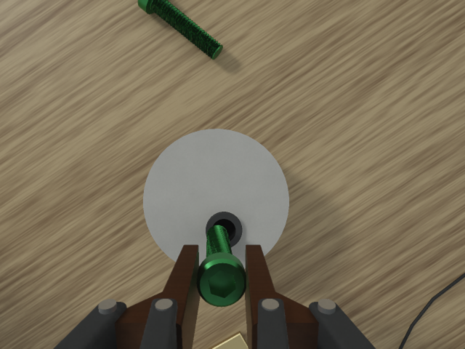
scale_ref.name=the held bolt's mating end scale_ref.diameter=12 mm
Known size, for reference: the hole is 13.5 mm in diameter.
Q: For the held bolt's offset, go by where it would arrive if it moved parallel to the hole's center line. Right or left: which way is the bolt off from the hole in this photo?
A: It's off to the left.
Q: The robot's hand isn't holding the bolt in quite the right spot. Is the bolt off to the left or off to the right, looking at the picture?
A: It's off to the left.
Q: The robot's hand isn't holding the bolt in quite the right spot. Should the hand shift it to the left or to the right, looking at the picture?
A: It should shift it to the right.
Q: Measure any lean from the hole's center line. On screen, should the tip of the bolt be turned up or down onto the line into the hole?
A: down
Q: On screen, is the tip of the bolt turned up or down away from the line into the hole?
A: up
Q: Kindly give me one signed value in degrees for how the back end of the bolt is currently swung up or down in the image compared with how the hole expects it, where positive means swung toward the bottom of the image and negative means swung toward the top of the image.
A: +4°
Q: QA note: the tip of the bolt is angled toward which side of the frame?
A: Left
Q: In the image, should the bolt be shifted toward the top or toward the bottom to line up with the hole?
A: Toward the top
